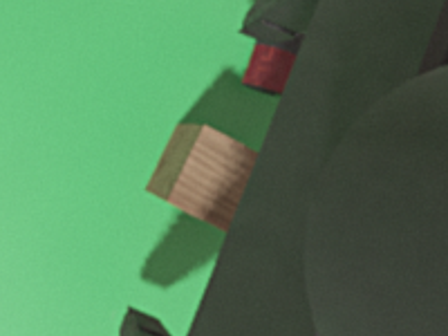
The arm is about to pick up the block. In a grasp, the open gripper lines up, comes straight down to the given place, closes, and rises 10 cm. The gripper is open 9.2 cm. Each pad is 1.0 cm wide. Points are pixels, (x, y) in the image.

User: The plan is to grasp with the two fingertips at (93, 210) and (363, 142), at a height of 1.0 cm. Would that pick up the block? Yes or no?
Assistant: Yes
